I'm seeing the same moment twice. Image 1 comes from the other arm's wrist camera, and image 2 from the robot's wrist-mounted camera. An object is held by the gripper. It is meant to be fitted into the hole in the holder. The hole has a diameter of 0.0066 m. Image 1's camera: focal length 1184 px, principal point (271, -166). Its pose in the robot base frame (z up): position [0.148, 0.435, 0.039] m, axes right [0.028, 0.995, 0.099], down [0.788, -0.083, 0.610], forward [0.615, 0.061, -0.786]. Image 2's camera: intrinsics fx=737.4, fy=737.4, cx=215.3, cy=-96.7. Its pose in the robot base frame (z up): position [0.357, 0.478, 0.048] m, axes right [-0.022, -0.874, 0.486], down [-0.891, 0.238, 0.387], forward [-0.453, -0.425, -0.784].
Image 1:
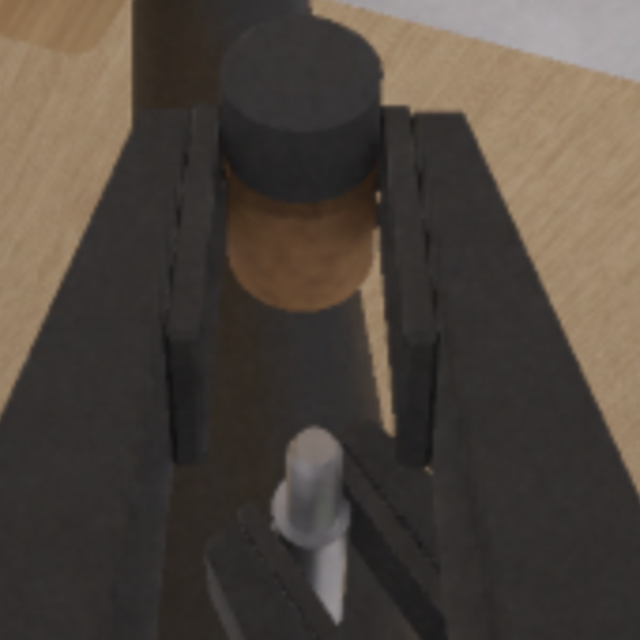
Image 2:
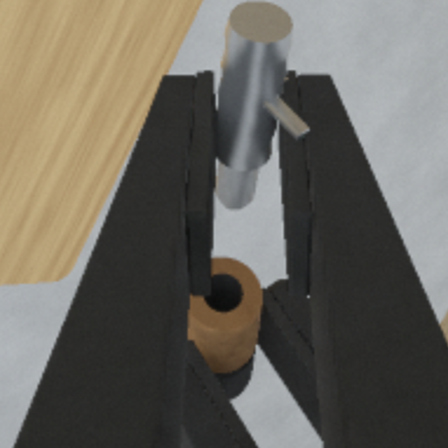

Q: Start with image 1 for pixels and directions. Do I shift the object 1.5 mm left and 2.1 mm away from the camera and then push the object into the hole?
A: Yes. It's already straight, so go ahead.
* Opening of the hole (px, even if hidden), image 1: (301, 250)
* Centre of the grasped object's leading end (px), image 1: (315, 446)
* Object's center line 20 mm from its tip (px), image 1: (309, 553)
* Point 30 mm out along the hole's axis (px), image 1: (301, 439)
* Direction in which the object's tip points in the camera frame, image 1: [0.02, -0.86, -0.51]
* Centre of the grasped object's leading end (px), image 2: (233, 198)
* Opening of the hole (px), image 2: (223, 292)
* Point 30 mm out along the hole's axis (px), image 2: (234, 172)
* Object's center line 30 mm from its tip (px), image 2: (257, 40)
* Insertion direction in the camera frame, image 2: [-0.05, 0.85, 0.52]
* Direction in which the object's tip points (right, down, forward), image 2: [-0.09, 0.85, 0.52]
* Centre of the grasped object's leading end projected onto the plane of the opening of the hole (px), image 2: (223, 307)
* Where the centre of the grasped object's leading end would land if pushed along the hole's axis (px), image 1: (317, 269)

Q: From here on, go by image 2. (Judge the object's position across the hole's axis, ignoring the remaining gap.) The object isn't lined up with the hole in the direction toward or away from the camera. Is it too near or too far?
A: Too near

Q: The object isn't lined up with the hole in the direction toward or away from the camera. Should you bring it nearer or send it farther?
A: Farther
